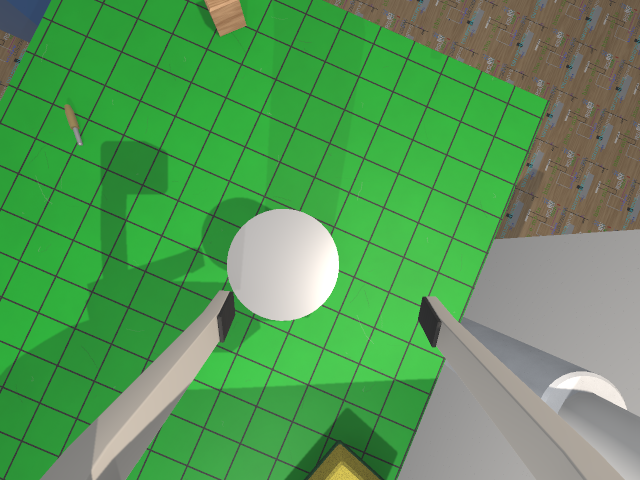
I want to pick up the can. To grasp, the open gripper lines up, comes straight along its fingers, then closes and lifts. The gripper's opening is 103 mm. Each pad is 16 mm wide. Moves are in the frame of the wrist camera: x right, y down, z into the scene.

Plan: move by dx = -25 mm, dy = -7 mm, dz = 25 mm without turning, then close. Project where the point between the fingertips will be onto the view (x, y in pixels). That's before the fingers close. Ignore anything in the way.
[287, 285]

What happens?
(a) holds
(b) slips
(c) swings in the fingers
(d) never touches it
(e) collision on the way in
a
